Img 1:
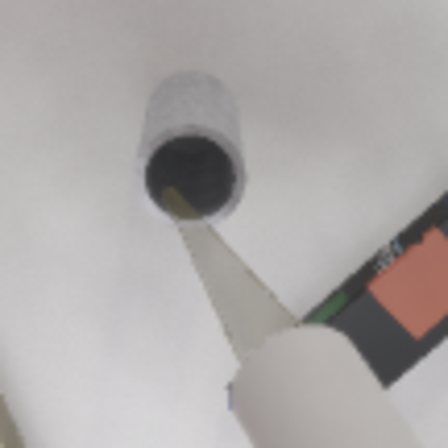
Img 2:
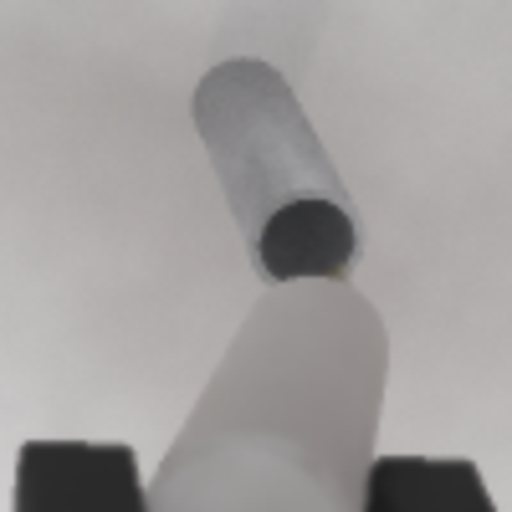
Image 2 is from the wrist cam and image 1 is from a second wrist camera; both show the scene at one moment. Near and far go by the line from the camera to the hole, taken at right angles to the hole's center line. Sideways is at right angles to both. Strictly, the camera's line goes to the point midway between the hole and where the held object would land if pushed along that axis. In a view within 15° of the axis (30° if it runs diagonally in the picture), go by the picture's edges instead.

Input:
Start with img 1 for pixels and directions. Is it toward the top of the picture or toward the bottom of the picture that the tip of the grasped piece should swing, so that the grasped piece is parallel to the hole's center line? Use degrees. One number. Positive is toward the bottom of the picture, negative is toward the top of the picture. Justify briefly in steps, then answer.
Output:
Tip at [168, 192]
50 mm back along its center line: [304, 396]
If it were straight, that would be at [158, 307]
The difference has a component of 101.5 px toward the bottom of the picture
At about 8.11 px/mm, that's 101.5 / 8.11 = 12.5 mm
Its tail end leans asin(12.5 / 50) = 14° that way, so its tip points toward the top of the picture
=> 14
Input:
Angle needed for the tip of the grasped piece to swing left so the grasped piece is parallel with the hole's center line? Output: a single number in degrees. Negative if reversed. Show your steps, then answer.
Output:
Tip at [168, 192]
50 mm back along its center line: [304, 396]
If it were straight, that would be at [158, 307]
The difference has a component of 149.0 px right
At about 8.81 px/mm, that's 149.0 / 8.81 = 16.9 mm
Its tail end leans asin(16.9 / 50) = 20° that way, so its tip points left
=> -20
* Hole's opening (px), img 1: [190, 178]
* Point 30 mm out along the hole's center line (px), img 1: [188, 234]
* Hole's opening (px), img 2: [307, 243]
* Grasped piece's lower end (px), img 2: [342, 270]
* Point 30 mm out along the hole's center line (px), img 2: [359, 356]
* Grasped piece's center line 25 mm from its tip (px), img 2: [328, 309]
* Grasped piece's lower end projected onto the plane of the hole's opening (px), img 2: [329, 243]
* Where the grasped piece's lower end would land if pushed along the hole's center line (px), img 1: [169, 179]
